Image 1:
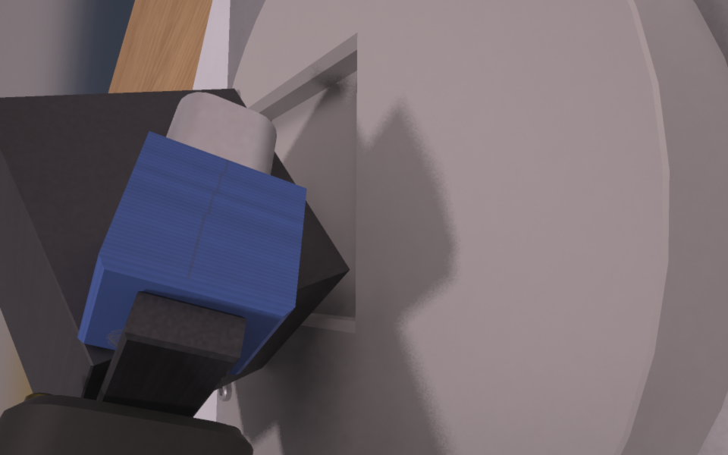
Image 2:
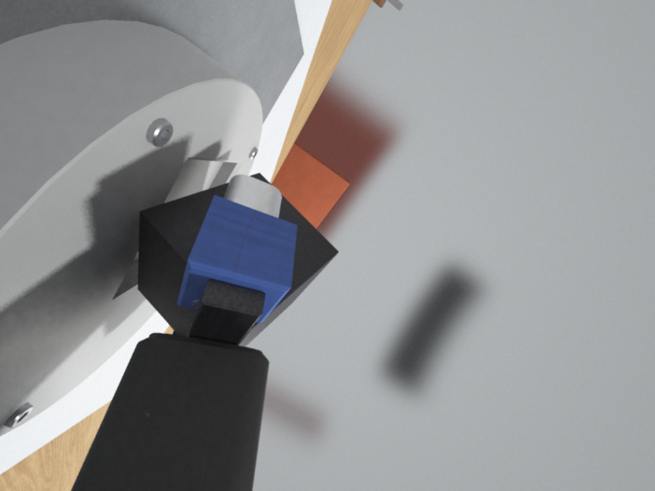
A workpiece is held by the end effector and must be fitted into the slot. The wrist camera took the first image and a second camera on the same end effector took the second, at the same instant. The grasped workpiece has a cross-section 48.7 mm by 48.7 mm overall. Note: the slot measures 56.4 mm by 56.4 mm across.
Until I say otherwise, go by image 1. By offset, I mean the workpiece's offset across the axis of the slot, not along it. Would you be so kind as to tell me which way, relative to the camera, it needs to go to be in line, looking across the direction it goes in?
Toward the camera

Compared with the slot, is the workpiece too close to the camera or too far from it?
Too far

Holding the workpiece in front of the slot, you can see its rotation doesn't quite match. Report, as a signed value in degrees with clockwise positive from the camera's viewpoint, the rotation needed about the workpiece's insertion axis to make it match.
+30.1 degrees

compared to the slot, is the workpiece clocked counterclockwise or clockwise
counterclockwise

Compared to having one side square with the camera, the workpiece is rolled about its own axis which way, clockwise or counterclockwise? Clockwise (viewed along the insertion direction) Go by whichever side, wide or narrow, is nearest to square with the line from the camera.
counterclockwise

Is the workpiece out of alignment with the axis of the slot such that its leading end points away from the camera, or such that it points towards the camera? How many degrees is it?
10.3° away

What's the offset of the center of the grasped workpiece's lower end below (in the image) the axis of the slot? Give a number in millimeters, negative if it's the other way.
10.4

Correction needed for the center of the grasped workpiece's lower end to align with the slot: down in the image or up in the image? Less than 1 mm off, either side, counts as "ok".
up
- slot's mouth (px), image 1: x=287, y=197
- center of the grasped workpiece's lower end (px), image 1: x=250, y=238
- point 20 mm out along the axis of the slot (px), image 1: x=206, y=189
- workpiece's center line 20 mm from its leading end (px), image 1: x=170, y=259
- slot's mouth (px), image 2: x=190, y=218
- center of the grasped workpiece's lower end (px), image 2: x=199, y=229
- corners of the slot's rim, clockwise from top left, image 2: x=188, y=162, x=240, y=165, x=190, y=250, x=118, y=293
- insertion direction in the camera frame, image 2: [-0.82, -0.55, -0.16]
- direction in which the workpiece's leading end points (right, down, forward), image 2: [-0.70, -0.71, 0.10]
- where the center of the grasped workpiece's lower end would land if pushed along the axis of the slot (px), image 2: x=180, y=218
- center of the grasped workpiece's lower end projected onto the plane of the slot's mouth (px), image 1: x=282, y=239
